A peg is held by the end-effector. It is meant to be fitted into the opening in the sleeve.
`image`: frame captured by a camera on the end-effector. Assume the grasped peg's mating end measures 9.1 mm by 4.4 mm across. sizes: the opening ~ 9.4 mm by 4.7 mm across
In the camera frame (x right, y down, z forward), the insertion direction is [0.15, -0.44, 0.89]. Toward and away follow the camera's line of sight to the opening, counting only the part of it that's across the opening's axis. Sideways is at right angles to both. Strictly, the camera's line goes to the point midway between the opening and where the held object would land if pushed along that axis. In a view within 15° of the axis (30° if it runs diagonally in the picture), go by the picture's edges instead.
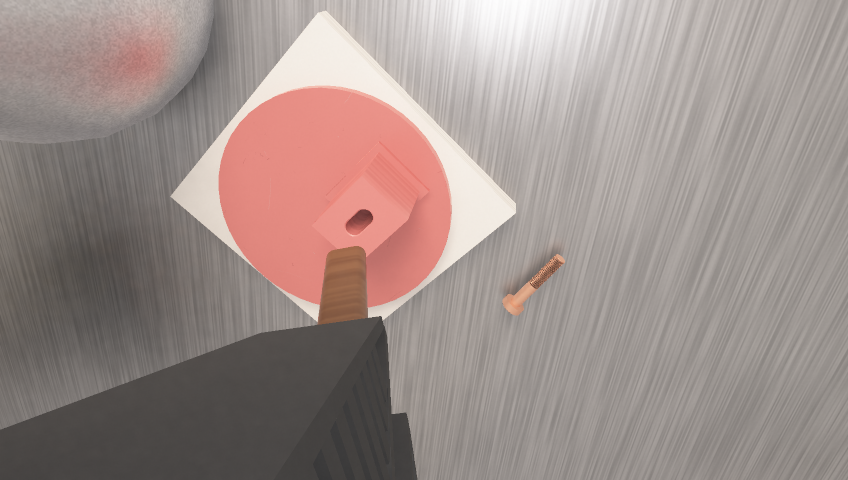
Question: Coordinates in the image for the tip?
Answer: [346, 256]
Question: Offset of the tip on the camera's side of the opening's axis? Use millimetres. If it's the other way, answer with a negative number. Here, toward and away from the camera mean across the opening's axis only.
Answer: 5.4
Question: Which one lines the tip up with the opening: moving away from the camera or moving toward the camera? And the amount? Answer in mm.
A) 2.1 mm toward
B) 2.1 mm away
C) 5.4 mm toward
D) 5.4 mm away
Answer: D
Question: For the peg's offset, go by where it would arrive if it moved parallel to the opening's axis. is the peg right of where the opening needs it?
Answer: yes
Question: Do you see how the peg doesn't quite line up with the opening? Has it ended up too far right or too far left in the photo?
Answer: It's ended up too far right.
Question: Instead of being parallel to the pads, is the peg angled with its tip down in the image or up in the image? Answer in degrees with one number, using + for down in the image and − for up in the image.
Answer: 6
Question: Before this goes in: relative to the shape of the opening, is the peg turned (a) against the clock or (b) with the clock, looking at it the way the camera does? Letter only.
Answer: b
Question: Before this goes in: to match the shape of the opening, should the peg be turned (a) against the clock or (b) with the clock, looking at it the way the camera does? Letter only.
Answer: a
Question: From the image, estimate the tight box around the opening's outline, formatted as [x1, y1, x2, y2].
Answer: [345, 209, 372, 235]
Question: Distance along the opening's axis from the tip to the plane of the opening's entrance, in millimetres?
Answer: 26.2 mm
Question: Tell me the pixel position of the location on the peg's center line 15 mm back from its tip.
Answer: [344, 285]
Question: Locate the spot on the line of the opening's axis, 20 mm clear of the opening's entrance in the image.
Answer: [338, 257]
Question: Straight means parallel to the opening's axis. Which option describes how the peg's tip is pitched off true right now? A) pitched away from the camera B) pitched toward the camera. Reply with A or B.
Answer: A
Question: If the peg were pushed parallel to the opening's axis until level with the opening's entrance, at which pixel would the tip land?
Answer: [372, 210]
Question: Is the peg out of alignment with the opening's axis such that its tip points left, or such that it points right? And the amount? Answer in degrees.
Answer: 10° left
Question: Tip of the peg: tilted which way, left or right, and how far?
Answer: 10° to the left
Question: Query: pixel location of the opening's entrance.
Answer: [358, 222]
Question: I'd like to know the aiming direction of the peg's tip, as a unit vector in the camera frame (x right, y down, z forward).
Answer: [-0.11, -0.35, 0.93]
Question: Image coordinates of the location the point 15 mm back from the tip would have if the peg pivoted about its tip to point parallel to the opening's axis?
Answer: [326, 291]
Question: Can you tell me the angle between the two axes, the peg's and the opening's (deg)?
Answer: 16
